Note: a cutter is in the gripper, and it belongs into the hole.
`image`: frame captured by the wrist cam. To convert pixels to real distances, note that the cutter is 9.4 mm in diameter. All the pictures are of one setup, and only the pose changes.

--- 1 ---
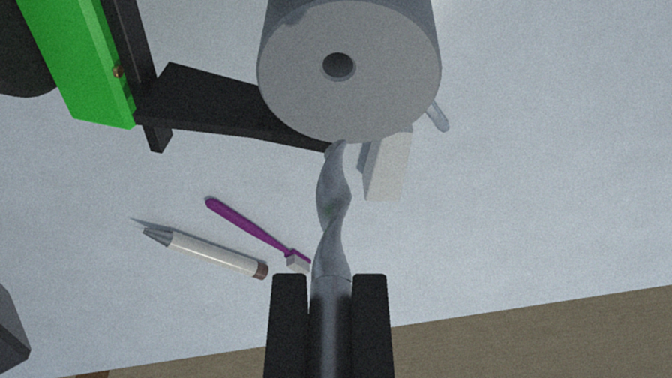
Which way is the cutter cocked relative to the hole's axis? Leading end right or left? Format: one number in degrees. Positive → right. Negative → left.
0

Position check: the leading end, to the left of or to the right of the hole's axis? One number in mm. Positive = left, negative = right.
0

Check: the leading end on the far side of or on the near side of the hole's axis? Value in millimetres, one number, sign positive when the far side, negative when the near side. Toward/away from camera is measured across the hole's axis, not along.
4
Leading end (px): (335, 149)
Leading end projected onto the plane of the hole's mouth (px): (337, 77)
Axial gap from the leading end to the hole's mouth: 31 mm

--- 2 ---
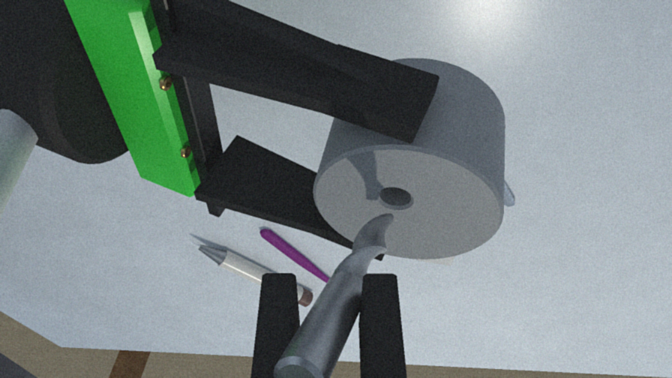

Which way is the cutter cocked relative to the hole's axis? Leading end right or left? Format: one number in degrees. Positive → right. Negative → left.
7

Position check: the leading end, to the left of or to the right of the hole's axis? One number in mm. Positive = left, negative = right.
3

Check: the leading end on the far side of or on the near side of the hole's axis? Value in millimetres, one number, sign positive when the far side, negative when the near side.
5
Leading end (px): (381, 223)
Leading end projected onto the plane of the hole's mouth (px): (385, 207)
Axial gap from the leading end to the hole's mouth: 6 mm

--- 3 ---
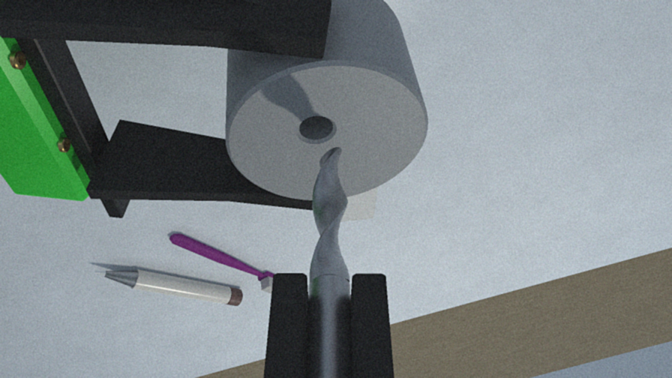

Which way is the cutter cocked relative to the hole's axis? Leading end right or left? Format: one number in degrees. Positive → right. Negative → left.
6

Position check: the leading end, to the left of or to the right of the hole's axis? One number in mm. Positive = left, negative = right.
-3

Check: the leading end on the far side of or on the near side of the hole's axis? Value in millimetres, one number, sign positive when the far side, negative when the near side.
5
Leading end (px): (330, 157)
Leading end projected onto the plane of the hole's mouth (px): (328, 141)
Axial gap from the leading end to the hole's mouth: 6 mm

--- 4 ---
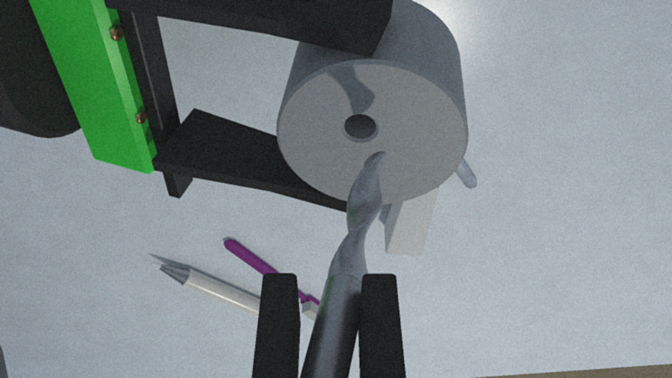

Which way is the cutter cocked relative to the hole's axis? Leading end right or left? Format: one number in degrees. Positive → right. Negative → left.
6

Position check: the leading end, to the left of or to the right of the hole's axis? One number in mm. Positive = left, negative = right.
-5
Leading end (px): (375, 160)
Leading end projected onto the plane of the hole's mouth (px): (377, 129)
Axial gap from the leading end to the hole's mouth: 13 mm

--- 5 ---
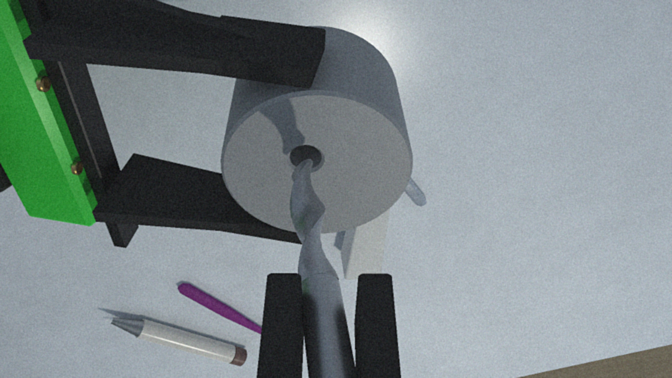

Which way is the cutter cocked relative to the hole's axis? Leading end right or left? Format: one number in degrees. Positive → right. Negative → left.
-6

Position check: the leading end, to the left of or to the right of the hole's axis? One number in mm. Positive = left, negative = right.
1

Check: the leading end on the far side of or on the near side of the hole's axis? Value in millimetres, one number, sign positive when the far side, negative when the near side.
-1
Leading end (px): (301, 170)
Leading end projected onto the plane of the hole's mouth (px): (302, 156)
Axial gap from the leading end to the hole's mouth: 6 mm

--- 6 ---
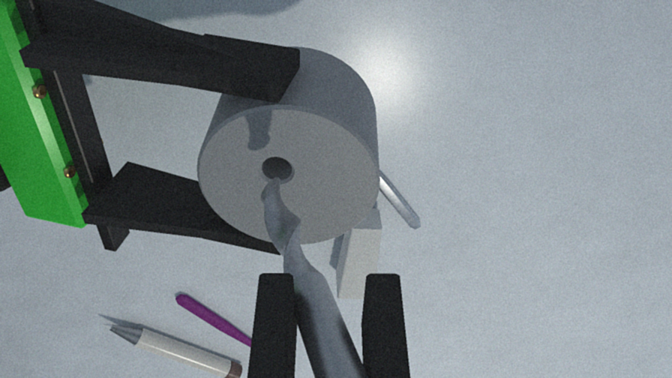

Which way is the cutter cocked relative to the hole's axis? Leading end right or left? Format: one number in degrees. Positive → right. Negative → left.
-17

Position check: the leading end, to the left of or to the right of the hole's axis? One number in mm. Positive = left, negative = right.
1

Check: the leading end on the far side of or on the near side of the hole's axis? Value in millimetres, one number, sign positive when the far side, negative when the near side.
-2
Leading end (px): (270, 189)
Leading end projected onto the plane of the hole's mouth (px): (275, 164)
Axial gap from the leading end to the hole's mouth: 12 mm

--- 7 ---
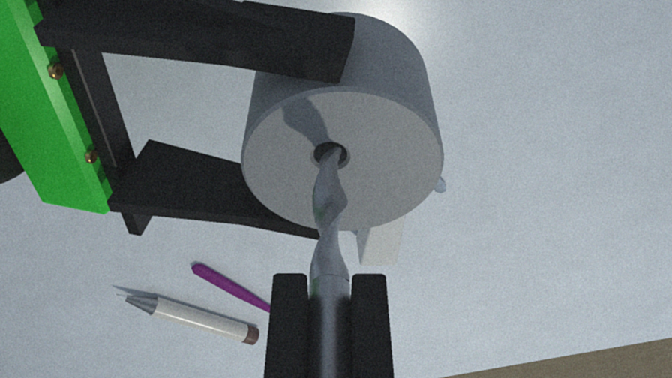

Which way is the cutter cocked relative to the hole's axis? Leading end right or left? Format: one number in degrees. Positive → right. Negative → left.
0

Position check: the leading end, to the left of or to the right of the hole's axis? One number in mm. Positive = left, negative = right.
0

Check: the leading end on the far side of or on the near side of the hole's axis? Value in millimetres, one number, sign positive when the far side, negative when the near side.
0
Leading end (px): (330, 157)
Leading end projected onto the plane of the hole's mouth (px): (330, 156)
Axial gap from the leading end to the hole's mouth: 0 mm

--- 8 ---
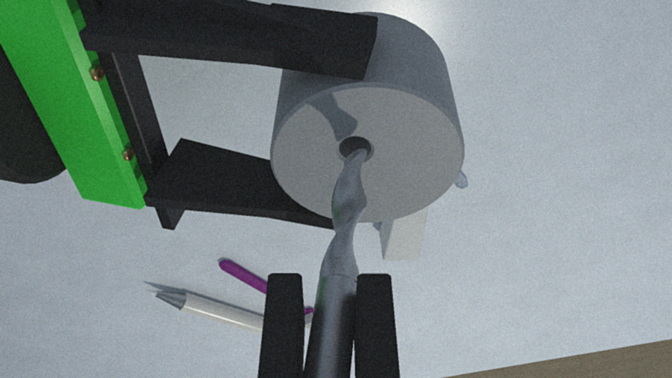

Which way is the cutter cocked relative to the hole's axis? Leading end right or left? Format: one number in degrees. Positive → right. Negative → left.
6

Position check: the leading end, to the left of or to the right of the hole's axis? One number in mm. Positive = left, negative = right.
0

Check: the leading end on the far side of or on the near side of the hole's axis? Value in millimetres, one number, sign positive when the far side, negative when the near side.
-3
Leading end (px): (355, 158)
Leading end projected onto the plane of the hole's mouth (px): (355, 142)
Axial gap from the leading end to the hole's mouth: 7 mm
